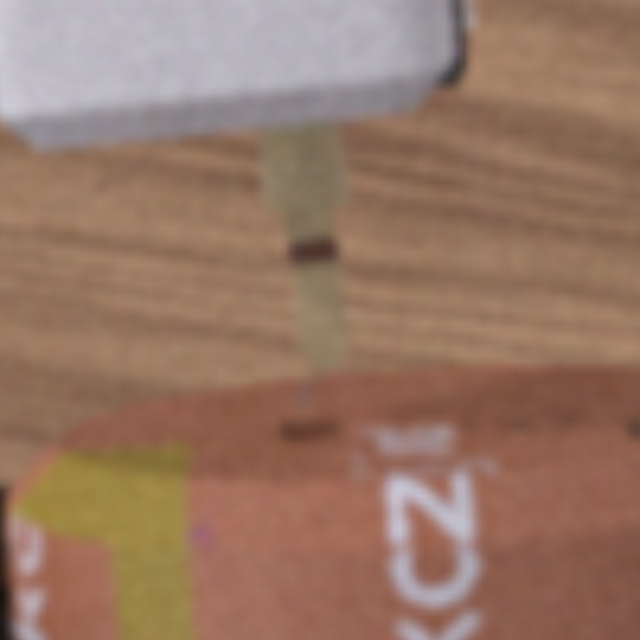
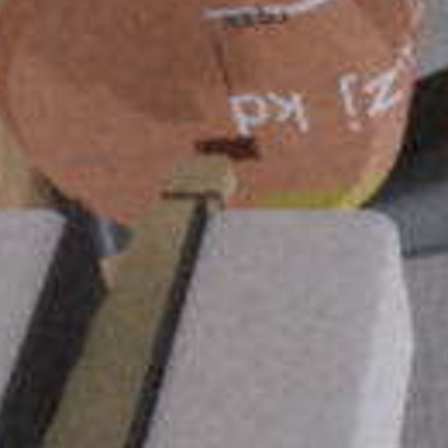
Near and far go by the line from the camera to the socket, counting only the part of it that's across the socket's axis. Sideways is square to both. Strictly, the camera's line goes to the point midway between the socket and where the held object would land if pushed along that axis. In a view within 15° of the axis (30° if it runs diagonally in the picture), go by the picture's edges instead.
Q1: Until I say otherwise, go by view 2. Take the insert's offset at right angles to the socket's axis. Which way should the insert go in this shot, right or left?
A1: It should go right.
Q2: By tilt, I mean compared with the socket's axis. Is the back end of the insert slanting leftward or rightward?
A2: It slants leftward.
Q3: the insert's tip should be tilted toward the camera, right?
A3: no
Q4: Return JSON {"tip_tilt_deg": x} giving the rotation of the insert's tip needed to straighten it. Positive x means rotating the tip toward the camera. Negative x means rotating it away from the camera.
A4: {"tip_tilt_deg": -6}
